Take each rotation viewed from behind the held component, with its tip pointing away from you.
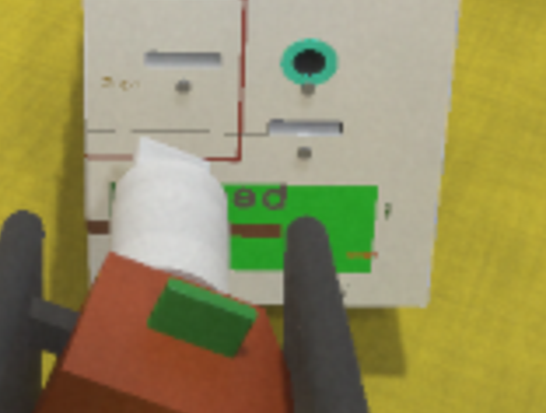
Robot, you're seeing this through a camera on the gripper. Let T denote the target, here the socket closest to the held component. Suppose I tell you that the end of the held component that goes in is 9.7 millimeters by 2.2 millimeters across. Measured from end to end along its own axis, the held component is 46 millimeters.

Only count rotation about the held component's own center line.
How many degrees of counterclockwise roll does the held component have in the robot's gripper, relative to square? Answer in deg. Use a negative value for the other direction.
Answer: -23
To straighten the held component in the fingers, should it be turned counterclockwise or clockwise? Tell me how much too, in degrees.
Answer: 23° counterclockwise
